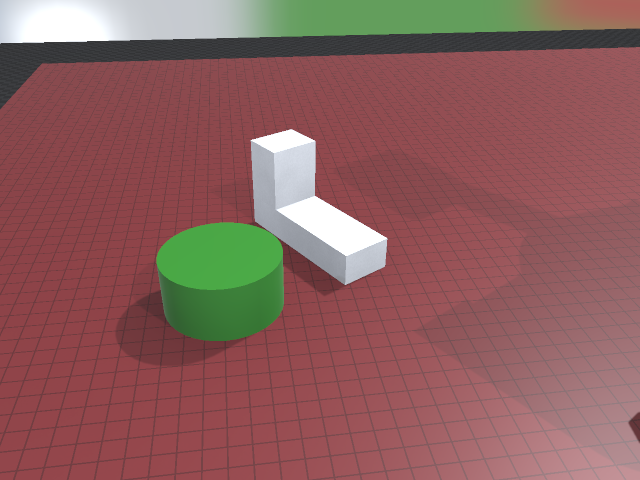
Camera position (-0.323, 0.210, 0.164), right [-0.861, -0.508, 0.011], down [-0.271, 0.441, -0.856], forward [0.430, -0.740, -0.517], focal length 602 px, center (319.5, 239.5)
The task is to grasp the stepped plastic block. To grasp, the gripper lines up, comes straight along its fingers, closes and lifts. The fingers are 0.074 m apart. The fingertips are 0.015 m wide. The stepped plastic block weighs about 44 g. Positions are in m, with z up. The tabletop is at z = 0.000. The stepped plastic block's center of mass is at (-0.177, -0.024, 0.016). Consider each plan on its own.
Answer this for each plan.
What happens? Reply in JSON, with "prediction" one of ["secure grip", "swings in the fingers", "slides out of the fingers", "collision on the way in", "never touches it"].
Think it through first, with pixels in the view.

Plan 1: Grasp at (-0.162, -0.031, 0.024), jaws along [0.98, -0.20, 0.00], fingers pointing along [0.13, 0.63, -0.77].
Open fingertips: (240, 163) and (340, 204)
Their height above the table: 0.024 m
Way in: clear.
The fingers overlap it by 0.027 m from their tips.
Width at the pads: 0.023 m
Once gripped, the pads press on it head-on.
Weight: about 44 g
Center of mass: (304, 207)
The pads can hold that.
Answer: {"prediction": "secure grip"}

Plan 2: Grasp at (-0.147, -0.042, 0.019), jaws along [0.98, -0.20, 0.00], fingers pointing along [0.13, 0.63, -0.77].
Open fingertips: (232, 158) and (325, 197)
Their height above the table: 0.019 m
Way in: clear.
The fingers overlap it by 0.017 m from their tips.
Width at the pads: 0.020 m
Once gripped, the pads press on it head-on.
Weight: about 44 g
Center of mass: (304, 207)
The pads can hold that.
Answer: {"prediction": "secure grip"}

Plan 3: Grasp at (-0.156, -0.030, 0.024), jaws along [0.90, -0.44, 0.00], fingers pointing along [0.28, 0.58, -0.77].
Open fingertips: (245, 158) and (315, 209)
Their height above the table: 0.024 m
Way in: clear.
The fingers overlap it by 0.028 m from their tips.
Width at the pads: 0.022 m
Once gripped, the pads press on it head-on.
Weight: about 44 g
Center of mass: (304, 207)
The pads can hold that.
Answer: {"prediction": "secure grip"}
